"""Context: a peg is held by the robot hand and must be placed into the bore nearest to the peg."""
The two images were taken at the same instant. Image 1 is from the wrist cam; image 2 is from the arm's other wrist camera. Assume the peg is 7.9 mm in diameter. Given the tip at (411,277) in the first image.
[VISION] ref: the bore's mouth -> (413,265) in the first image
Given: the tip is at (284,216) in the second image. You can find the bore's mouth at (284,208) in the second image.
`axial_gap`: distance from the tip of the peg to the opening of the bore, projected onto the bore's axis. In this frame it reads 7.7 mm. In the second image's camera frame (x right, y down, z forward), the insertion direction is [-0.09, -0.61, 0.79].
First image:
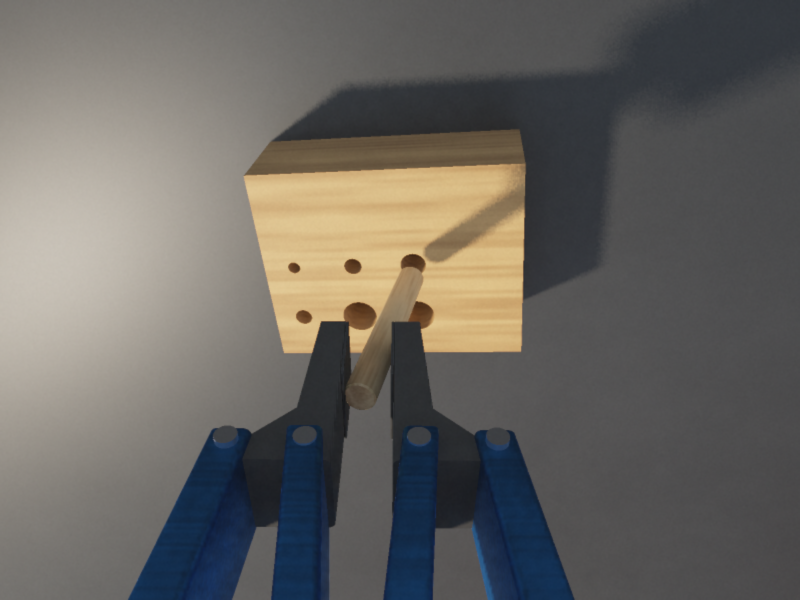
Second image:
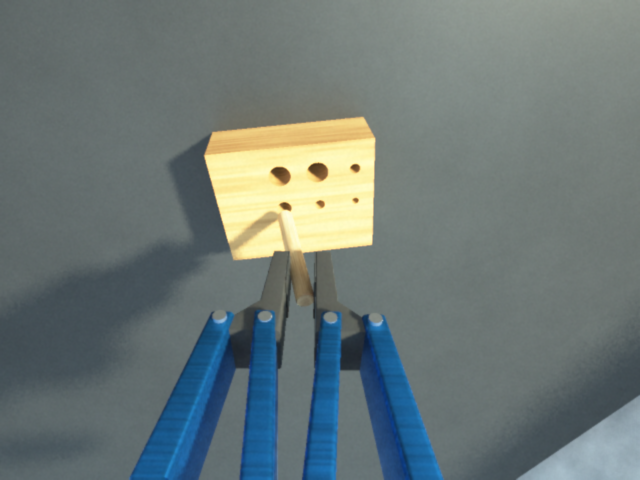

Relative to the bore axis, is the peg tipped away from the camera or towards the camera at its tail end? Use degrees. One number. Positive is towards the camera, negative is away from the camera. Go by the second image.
-2.5

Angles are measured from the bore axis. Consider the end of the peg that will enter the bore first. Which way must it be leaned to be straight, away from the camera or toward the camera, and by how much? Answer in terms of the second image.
Away from the camera, 2.5°

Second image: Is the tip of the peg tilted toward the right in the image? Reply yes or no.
no

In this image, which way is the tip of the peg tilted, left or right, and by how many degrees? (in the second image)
Left, 7.0 degrees
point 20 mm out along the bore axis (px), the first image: (407,299)
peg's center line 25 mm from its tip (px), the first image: (392,320)
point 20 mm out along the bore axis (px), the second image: (285,230)
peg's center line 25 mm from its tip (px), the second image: (292,247)
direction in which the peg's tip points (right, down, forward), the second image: [-0.21, -0.63, 0.75]
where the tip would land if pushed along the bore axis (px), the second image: (284,208)
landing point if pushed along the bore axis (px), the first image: (413,265)
